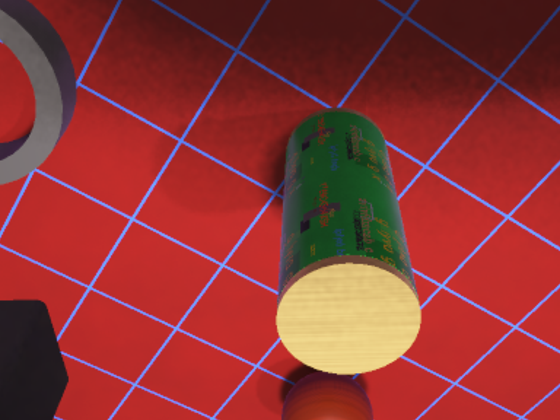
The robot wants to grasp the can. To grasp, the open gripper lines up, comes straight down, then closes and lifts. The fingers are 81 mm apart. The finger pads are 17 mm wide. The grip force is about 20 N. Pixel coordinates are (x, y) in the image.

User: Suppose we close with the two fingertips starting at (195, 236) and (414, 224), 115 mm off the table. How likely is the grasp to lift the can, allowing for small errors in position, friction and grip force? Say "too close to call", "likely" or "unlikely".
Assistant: unlikely
